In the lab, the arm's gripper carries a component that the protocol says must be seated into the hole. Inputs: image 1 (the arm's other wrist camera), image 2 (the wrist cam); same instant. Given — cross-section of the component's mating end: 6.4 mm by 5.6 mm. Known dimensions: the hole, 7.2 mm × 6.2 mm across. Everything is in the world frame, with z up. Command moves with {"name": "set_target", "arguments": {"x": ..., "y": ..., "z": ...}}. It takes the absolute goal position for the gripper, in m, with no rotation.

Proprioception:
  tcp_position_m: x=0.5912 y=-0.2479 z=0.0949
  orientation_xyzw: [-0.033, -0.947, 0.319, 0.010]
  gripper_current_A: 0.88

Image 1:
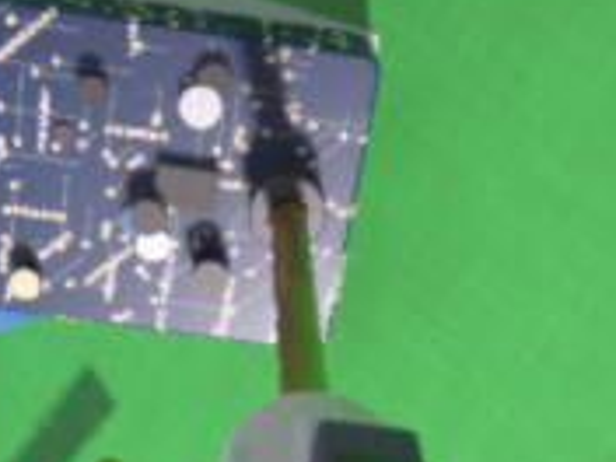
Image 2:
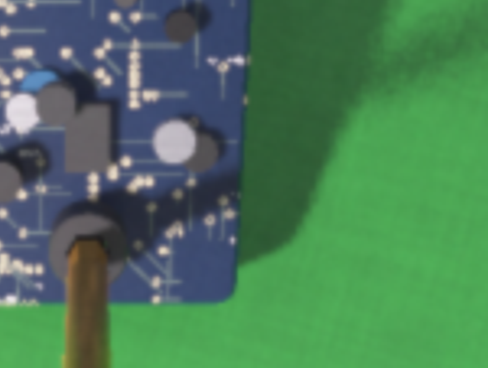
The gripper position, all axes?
x=0.5912 y=-0.2479 z=0.0949
